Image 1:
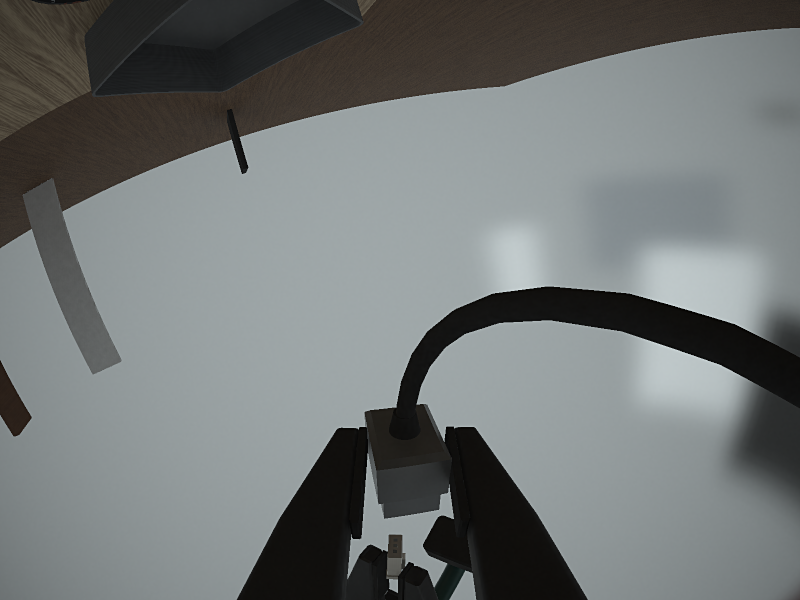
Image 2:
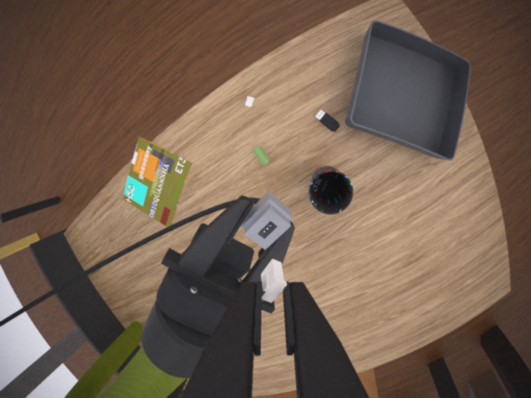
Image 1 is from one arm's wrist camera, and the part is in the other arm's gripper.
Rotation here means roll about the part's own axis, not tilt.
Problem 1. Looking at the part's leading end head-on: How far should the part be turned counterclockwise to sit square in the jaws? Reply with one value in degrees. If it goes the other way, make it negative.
-29.7

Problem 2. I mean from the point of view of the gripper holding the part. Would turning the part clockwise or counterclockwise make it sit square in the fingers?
counterclockwise

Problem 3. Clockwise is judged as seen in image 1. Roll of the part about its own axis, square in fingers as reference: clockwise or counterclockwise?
counterclockwise

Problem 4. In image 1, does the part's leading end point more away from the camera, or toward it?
toward

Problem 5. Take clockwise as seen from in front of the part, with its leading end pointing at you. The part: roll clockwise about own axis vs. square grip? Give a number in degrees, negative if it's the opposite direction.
-29.7
